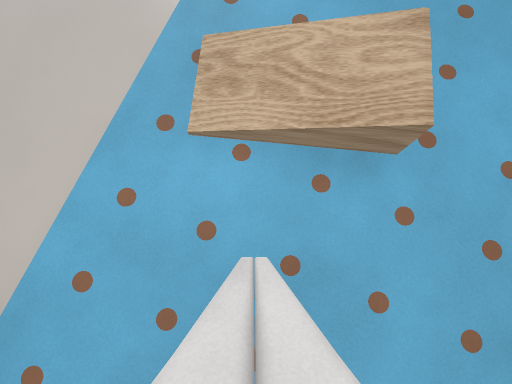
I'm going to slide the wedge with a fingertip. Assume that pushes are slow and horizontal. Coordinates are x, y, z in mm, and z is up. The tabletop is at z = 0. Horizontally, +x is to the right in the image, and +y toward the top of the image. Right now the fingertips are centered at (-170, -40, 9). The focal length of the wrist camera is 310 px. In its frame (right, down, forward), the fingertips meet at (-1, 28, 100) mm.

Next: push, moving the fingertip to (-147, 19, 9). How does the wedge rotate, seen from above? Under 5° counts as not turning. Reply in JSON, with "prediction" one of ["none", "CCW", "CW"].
{"prediction": "none"}
